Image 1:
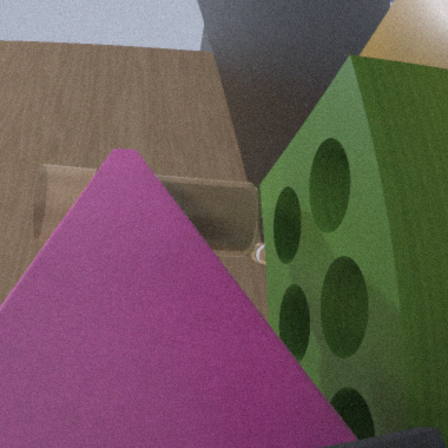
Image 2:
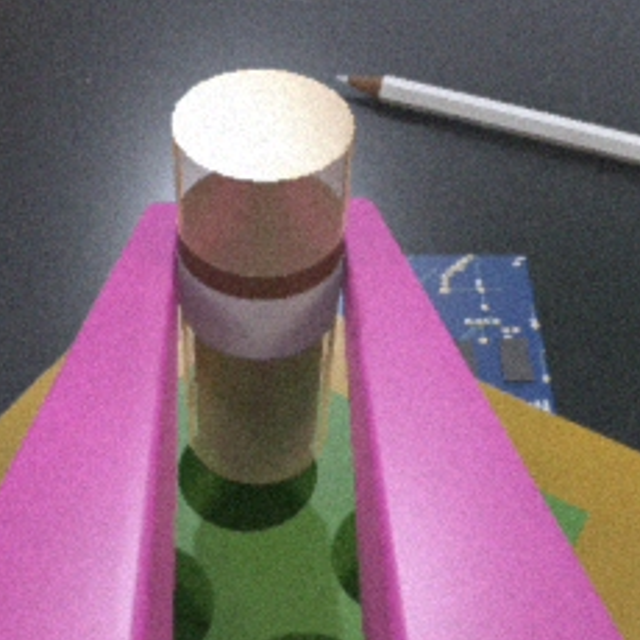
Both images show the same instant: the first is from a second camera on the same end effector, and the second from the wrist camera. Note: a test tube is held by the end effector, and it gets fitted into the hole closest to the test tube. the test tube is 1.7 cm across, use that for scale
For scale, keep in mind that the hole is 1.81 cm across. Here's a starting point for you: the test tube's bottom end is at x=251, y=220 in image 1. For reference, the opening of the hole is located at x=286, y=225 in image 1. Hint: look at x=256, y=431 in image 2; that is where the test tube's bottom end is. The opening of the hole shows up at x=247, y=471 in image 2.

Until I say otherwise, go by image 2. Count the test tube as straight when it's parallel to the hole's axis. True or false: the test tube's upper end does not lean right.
false

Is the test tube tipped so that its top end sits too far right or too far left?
right
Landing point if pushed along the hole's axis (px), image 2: x=257, y=471
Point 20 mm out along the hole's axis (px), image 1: x=202, y=223
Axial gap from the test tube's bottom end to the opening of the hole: 9.0 mm

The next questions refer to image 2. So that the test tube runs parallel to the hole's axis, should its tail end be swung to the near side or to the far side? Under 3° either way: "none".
none

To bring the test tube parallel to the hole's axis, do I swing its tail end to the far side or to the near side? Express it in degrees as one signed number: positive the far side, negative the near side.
-1.4
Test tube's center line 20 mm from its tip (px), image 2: x=258, y=321
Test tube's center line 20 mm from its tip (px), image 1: x=163, y=213
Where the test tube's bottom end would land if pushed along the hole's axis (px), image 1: x=287, y=220
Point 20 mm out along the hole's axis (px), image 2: x=243, y=376

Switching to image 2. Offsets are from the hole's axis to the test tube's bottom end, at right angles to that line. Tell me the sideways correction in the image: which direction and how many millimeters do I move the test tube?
Left, 1.3 mm

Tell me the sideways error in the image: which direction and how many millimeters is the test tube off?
Right, 1.3 mm
